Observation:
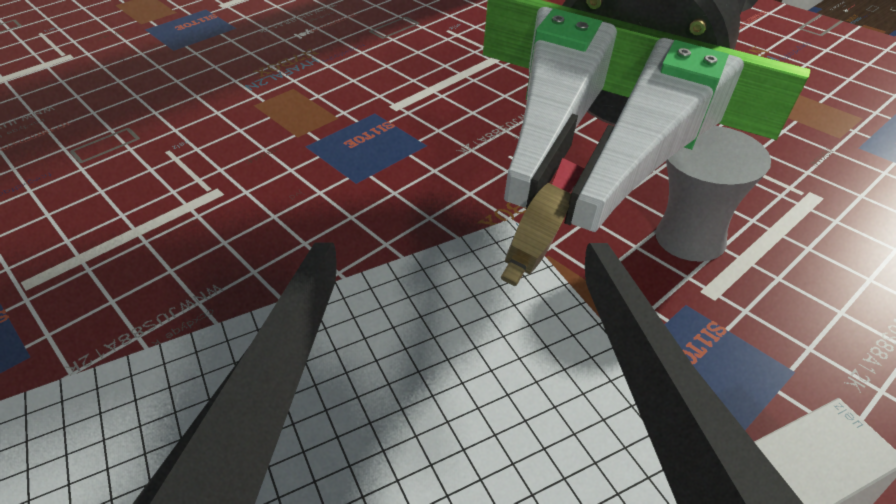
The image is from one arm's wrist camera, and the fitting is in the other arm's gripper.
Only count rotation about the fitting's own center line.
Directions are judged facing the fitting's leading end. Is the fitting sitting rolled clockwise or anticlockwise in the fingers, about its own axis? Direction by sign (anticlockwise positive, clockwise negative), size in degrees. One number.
-10
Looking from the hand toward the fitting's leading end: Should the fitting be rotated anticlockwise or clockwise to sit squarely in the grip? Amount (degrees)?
clockwise, 10°
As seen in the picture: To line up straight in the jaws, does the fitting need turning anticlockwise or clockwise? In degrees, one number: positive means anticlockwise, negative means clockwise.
10
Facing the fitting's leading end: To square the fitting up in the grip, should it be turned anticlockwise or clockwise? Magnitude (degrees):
anticlockwise, 10°
